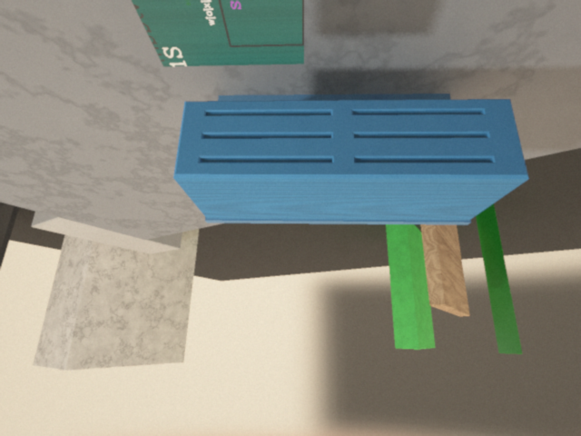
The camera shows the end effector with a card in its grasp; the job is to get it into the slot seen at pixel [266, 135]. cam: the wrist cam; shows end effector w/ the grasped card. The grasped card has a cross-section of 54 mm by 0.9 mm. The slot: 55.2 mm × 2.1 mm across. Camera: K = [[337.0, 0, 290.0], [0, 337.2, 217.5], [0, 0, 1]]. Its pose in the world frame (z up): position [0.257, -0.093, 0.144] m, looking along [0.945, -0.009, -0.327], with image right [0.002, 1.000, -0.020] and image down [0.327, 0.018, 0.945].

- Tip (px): (233,64)
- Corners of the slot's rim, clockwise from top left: (203,133), (331,133), (331,137), (203,137)
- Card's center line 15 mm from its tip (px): (224,30)
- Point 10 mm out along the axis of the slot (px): (264,121)
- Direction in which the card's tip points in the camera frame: [0.04, 0.37, 0.93]
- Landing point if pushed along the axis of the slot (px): (242,101)
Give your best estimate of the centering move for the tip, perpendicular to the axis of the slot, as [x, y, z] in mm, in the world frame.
[-0.4, 11.3, 17.2]
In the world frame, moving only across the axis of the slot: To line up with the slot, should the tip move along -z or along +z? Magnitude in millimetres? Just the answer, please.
17 mm +z
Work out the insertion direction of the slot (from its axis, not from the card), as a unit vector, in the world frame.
[1.00, 0.03, 0.00]
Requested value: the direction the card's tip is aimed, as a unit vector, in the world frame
[1.00, 0.03, 0.05]
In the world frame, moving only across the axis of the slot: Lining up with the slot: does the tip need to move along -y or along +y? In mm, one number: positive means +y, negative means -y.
11
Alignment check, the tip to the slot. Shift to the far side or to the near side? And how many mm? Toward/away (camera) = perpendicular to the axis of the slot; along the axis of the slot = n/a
19 mm to the near side
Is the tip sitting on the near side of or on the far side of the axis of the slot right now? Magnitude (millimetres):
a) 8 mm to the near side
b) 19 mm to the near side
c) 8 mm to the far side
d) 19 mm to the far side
d
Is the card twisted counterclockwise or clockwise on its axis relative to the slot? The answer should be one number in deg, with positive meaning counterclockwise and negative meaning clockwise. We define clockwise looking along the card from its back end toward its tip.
0
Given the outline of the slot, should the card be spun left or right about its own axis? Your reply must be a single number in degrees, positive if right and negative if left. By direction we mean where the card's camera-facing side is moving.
0
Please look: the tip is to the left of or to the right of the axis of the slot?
Left
